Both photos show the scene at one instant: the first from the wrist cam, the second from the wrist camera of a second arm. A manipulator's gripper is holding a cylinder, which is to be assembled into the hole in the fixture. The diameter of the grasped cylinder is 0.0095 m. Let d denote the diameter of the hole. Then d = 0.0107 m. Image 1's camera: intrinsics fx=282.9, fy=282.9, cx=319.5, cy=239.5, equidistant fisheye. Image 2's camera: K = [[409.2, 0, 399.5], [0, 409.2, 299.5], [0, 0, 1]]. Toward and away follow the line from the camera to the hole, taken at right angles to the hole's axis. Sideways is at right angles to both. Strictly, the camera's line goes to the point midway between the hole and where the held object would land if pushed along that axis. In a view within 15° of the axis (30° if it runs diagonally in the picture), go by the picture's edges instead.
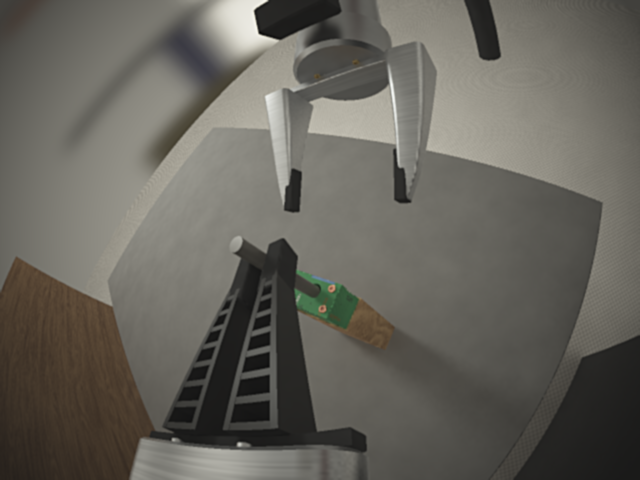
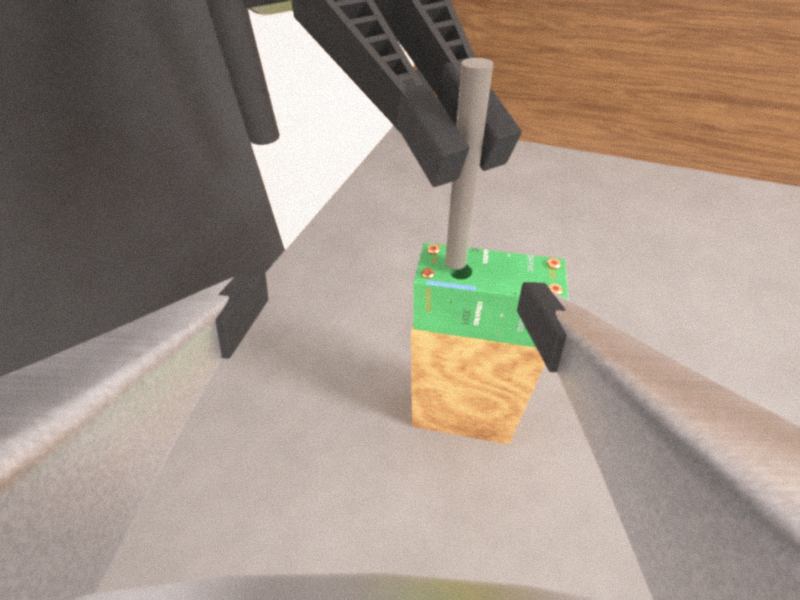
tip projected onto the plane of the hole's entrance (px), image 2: [455, 267]
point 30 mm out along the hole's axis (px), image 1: [292, 274]
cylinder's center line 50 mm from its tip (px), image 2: [467, 157]
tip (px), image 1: [314, 291]

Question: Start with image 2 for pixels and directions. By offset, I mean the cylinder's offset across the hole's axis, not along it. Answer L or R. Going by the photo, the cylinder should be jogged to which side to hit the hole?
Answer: R

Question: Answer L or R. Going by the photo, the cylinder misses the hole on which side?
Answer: L
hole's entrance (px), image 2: [460, 271]
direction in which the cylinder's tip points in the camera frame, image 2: [0.02, 0.68, 0.73]

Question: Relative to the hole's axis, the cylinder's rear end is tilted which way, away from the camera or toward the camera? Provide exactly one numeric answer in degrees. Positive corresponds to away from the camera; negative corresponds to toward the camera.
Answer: 2

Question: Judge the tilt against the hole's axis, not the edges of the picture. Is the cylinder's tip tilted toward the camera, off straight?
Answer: Yes.
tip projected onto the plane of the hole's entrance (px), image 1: [316, 293]

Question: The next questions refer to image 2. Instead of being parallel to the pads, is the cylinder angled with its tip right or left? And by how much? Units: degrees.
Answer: left, 2°

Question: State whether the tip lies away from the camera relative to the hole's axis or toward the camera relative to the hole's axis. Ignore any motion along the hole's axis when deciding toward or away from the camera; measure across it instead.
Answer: away
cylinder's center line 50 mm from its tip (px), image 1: [271, 266]
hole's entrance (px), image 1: [314, 289]
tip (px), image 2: [455, 262]
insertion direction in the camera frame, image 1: [0.47, 0.47, 0.75]
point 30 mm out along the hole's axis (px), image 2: [466, 217]
